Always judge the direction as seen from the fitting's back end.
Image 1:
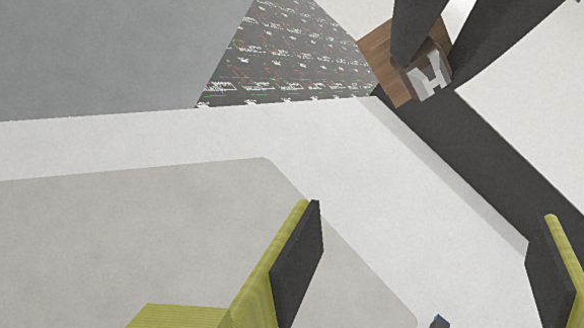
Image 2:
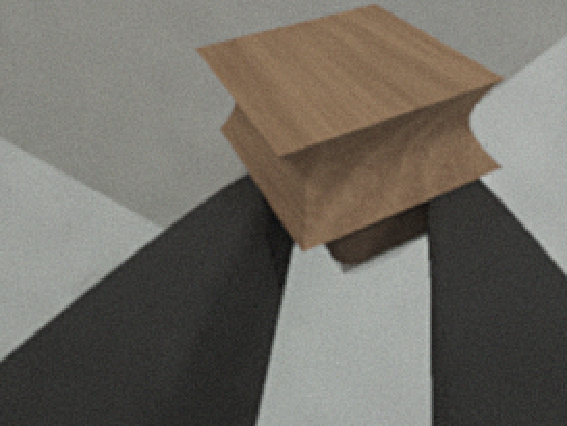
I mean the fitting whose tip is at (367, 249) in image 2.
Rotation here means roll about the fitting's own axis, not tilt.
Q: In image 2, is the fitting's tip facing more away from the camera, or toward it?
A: away

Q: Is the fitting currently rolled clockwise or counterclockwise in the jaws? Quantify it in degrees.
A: counterclockwise, 31°

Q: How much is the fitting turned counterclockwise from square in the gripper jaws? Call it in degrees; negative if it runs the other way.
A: 31
